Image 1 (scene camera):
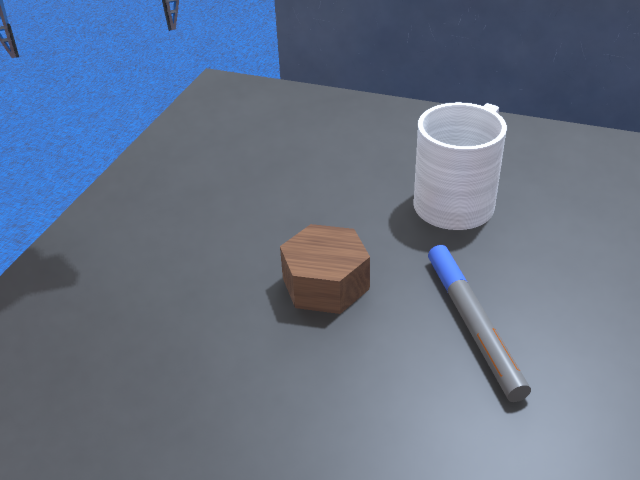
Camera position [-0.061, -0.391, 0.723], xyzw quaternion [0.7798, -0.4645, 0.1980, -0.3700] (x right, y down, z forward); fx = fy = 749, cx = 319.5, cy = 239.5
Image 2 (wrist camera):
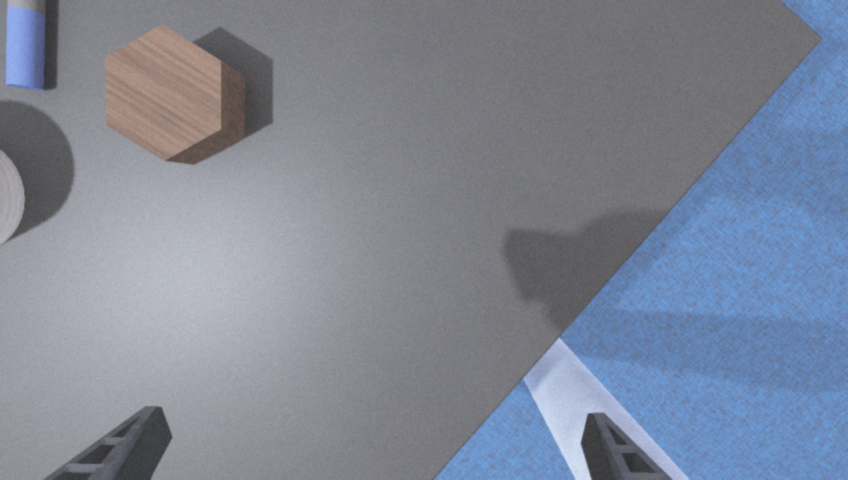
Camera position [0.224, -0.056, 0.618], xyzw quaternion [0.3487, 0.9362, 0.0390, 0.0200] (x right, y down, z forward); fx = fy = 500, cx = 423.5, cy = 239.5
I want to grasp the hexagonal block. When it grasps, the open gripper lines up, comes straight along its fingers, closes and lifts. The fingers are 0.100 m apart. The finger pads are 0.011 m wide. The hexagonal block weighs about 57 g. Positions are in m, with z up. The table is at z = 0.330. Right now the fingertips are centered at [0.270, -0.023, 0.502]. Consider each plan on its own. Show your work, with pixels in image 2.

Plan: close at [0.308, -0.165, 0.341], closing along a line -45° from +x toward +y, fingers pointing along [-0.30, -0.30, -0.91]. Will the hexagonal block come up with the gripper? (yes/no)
Open fingertips: [92, 138] and [273, 150]
Their height above the table: 0.011 m
Way in: clear.
The fingers overlap it by 0.023 m from their tips.
They meet a corner or a slope.
That's too steep for friction to hold.
Answer: no

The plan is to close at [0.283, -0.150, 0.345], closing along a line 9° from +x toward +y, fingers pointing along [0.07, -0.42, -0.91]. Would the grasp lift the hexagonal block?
Open fingertips: [176, 206] and [289, 61]
Their height above the table: 0.015 m
Way in: clear.
The fingers overlap it by 0.013 m from their tips.
They meet a corner or a slope.
That's too steep for friction to hold.
Answer: No

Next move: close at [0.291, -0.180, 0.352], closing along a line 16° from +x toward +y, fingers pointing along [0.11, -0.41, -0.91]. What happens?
Open fingertips: [130, 179] and [228, 17]
Their height above the table: 0.022 m
Way in: clear.
The fingers overlap it by 0.015 m from their tips.
Width at the pads: 0.058 m
Once gripped, the pads press on it head-on.
Weight: about 57 g
Center of mass: [179, 99]
The pads can hold that.
Answer: It's held firmly, and lifts cleanly.

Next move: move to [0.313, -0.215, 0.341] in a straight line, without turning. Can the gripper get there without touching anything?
Path of the gripper's tip: [374, 424] to [113, 80]
Height above the table: 0.172 m to 0.011 m
After 0.228 m, a finger hits the hexagonal block at [222, 88].
Answer: No

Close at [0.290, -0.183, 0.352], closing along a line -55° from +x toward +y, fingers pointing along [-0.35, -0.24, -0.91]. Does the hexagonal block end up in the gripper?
Open fingertips: [81, 70] and [268, 117]
Their height above the table: 0.022 m
Way in: clear.
The fingers overlap it by 0.015 m from their tips.
Width at the pads: 0.062 m
Once gripped, the pads press on it about 10° from head-on.
Weight: about 57 g
Center of mass: [179, 99]
The pads can hold that.
Answer: Yes

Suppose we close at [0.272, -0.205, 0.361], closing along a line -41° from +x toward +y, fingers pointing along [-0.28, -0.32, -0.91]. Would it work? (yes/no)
Open fingertips: [63, 31] and [262, 33]
Their height above the table: 0.031 m
Way in: clear.
The fingers overlap it by 0.005 m from their tips.
They meet a corner or a slope.
That's too steep for friction to hold.
Answer: no

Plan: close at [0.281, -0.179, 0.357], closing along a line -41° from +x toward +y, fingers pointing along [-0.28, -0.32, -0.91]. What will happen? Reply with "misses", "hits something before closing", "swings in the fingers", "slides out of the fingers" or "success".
Open fingertips: [90, 85] and [284, 86]
Their height above the table: 0.027 m
Way in: clear.
The fingers overlap it by 0.009 m from their tips.
Width at the pads: 0.058 m
Once gripped, the pads press on it head-on.
Weight: about 57 g
Center of mass: [179, 99]
The pads can hold that.
Answer: success
